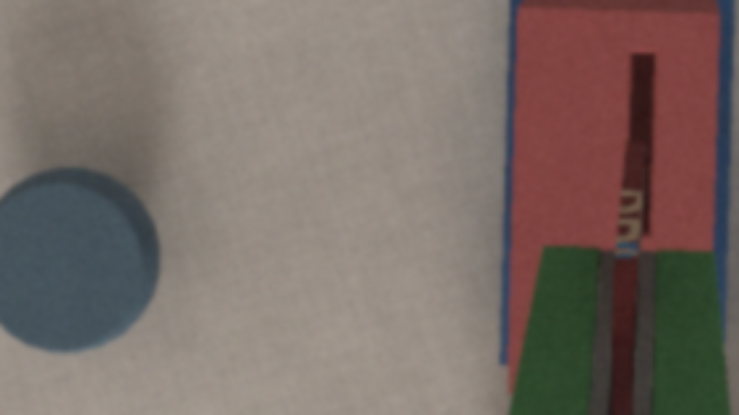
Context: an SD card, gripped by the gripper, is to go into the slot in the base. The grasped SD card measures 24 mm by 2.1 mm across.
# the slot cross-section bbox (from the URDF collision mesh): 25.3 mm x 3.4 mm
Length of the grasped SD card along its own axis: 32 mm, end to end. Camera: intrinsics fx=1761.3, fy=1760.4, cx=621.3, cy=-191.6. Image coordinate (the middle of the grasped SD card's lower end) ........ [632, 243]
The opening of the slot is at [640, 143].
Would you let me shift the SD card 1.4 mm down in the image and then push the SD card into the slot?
Not yet. That move goes the wrong way. Tilt the SD card's tail end 8.8° up in the image, pivoting on its leading end. Shift the SD card 1.4 mm up in the image. Then slide it straight in.
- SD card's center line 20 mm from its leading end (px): [626, 325]
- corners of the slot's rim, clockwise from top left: [631, 52], [655, 53], [650, 234], [625, 233]
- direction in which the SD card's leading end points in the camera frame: [0.03, -0.17, 0.99]
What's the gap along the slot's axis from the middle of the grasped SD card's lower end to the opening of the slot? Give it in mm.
Unclear from nearly end-on: probably 43 to 69 mm. A look from the side would help.
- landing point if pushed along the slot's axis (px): [638, 153]
